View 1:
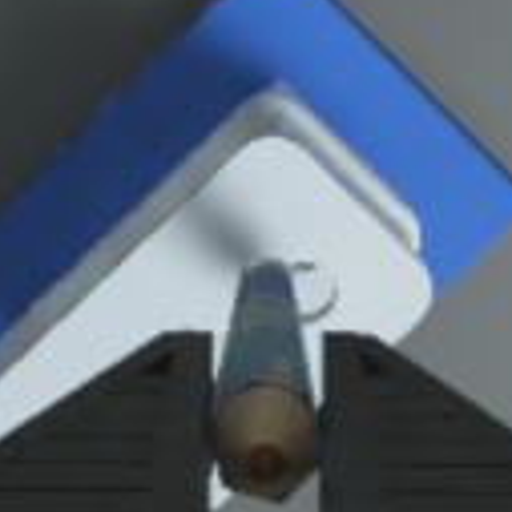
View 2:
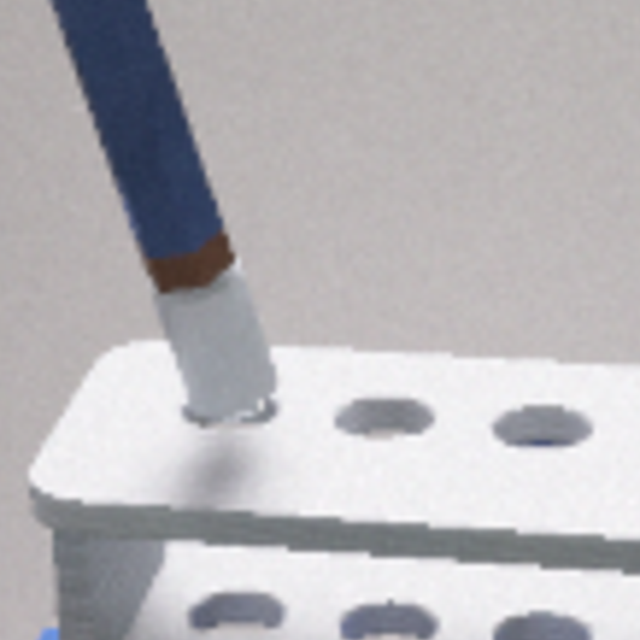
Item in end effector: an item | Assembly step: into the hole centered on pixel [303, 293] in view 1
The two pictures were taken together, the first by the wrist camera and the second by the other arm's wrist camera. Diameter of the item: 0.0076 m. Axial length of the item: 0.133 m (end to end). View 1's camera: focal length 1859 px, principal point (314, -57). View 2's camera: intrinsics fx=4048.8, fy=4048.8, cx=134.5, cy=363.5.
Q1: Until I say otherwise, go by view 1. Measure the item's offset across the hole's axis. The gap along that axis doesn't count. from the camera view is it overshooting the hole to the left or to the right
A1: to the left
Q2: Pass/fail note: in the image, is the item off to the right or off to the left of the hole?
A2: Off to the left
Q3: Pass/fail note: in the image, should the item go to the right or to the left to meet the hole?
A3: To the right
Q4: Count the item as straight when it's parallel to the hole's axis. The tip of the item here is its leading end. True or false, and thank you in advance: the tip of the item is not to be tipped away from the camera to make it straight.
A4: True
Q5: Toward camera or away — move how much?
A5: 2 mm away from the camera.
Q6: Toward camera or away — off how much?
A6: 2 mm toward the camera.
